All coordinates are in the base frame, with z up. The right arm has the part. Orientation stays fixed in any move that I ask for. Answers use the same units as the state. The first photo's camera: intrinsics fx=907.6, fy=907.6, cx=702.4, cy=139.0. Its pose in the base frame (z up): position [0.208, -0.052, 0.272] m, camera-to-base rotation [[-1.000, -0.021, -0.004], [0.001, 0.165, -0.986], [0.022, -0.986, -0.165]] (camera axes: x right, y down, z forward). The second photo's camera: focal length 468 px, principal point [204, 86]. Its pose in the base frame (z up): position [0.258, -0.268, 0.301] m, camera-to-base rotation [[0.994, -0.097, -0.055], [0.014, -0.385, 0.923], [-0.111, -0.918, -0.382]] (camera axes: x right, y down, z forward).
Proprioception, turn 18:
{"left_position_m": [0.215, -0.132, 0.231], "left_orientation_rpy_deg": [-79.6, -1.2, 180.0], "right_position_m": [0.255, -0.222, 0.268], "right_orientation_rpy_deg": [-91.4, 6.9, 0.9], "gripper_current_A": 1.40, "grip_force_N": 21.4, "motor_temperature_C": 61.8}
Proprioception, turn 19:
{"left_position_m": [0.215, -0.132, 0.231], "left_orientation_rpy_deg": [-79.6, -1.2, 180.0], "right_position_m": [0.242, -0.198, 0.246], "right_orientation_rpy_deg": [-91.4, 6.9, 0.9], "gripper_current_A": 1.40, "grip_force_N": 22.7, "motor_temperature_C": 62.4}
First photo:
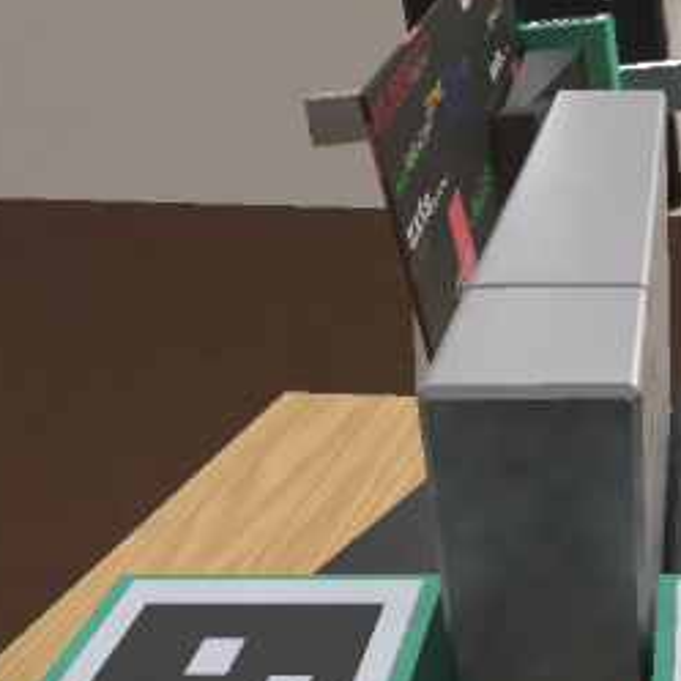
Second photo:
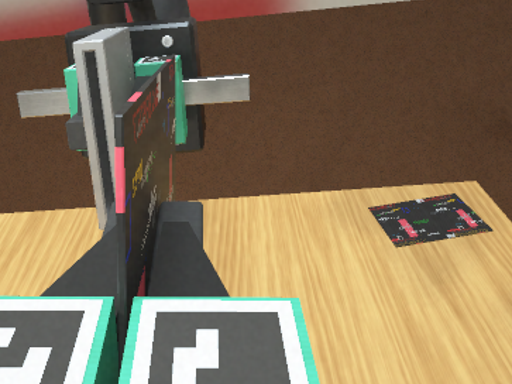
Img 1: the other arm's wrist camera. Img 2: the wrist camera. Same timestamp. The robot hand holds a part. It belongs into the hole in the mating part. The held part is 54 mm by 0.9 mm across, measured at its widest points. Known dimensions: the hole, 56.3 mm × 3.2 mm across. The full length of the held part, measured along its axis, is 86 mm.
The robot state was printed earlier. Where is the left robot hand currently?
[0.215, -0.132, 0.231]
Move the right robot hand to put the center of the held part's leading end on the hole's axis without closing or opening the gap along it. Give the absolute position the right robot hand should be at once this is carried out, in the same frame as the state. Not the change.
[0.218, -0.198, 0.246]
